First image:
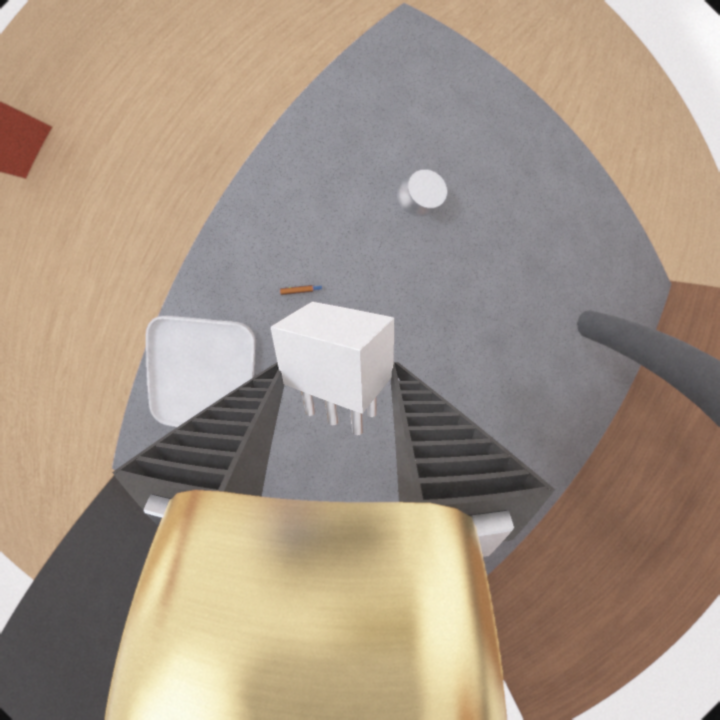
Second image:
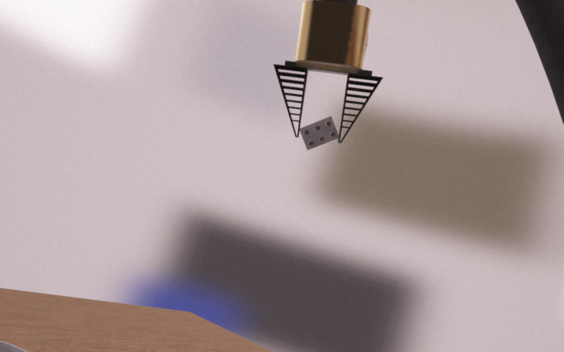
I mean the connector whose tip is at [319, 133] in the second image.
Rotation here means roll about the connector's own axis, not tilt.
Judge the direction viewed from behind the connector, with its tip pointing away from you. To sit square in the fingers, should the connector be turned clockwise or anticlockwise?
anticlockwise
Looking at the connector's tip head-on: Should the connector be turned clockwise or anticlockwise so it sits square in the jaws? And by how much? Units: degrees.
clockwise, 29.3°
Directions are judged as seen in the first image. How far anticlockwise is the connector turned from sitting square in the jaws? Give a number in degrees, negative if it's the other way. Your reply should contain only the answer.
-29.3
